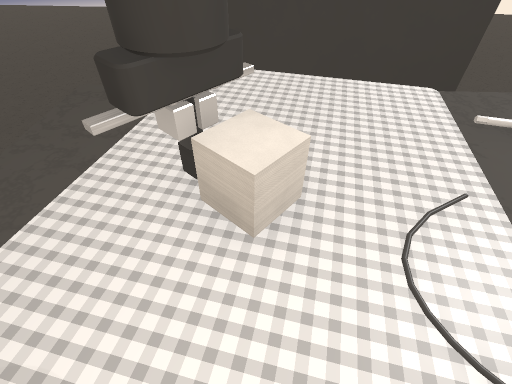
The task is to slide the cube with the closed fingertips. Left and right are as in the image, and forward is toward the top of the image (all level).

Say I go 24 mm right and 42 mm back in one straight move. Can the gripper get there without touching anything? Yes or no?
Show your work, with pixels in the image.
Path of the gripper's tip: [196, 171] to [221, 208]
Height above the table: 10 mm to 10 mm
After 9 mm, a finger hits the cube at [223, 126].
Answer: No
